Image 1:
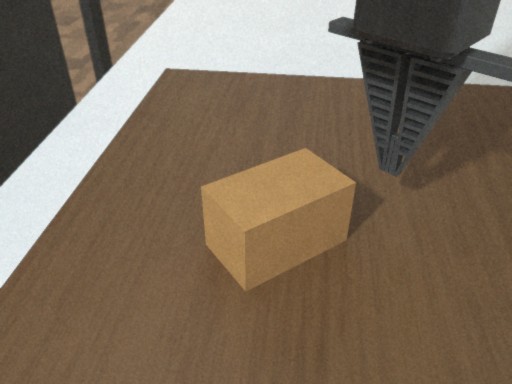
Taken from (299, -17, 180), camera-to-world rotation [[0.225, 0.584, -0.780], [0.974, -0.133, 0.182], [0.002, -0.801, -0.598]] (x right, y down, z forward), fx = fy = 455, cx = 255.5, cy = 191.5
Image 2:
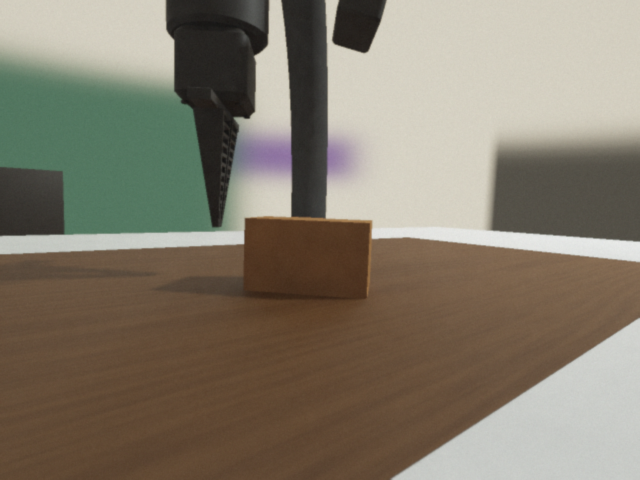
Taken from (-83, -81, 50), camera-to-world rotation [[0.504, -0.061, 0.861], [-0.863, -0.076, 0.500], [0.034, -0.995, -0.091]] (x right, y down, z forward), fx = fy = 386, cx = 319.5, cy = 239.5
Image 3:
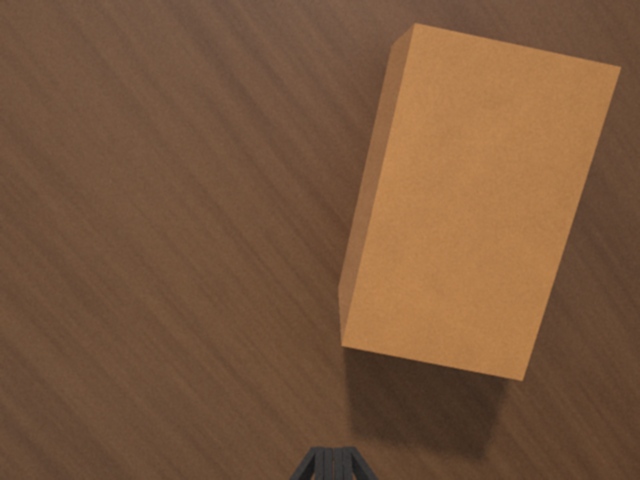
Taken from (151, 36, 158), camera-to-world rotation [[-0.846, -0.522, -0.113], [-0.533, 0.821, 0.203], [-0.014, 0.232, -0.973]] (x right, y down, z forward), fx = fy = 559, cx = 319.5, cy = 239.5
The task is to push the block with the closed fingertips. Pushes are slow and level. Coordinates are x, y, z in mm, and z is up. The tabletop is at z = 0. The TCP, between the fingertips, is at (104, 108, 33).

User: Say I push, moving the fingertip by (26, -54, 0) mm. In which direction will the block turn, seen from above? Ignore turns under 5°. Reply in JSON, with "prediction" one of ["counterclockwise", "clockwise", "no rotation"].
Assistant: {"prediction": "clockwise"}

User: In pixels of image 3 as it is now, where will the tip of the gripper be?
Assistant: (362, 224)

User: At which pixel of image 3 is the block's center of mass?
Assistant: (451, 199)

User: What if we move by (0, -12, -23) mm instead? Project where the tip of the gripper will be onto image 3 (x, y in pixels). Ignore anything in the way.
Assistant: (354, 375)

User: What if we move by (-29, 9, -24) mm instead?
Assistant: (396, 474)

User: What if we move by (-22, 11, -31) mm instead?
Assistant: (372, 453)

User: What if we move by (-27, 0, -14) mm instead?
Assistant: (413, 470)

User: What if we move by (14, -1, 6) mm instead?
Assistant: (286, 437)
